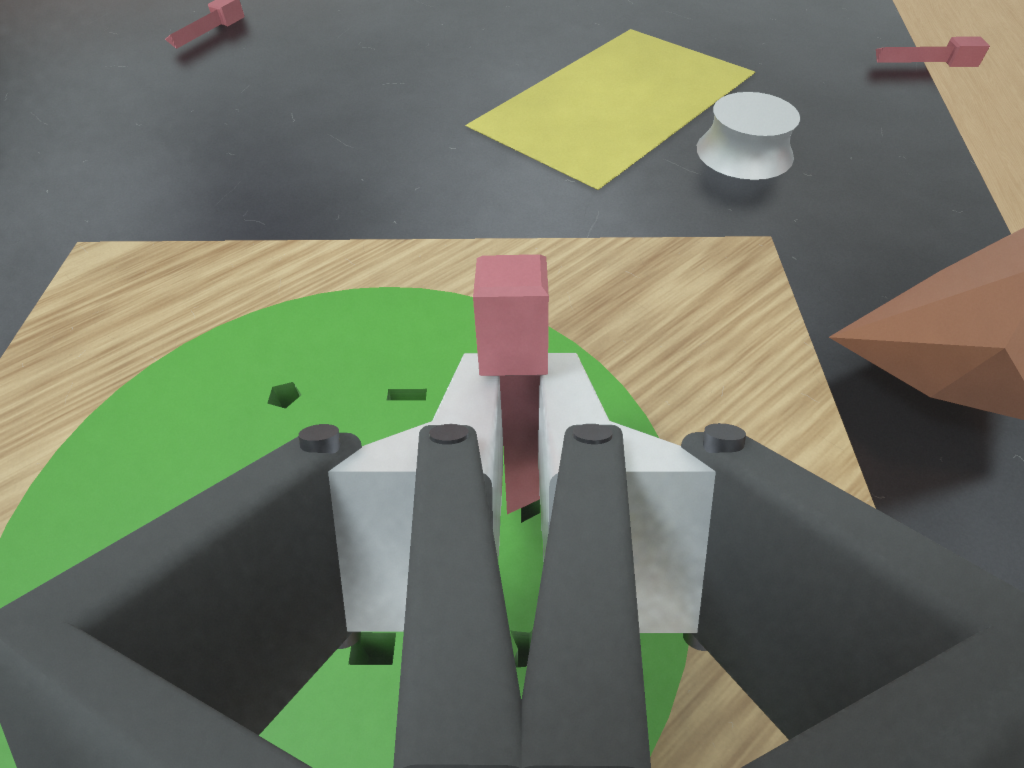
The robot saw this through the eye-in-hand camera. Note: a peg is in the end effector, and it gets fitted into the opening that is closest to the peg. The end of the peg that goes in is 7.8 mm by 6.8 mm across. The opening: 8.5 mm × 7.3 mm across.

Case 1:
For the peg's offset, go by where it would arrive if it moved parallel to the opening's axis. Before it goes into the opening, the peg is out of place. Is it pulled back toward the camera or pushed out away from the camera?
Pulled back
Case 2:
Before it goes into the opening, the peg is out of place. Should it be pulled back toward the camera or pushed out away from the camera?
Pushed out
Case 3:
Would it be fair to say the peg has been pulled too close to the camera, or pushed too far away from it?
pulled
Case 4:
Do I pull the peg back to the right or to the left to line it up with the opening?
right
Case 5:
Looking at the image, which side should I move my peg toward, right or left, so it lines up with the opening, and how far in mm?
Right, 2.8 mm
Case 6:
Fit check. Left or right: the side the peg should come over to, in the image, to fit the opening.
Right
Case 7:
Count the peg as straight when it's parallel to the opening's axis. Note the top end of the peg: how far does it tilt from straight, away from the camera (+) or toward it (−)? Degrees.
10°
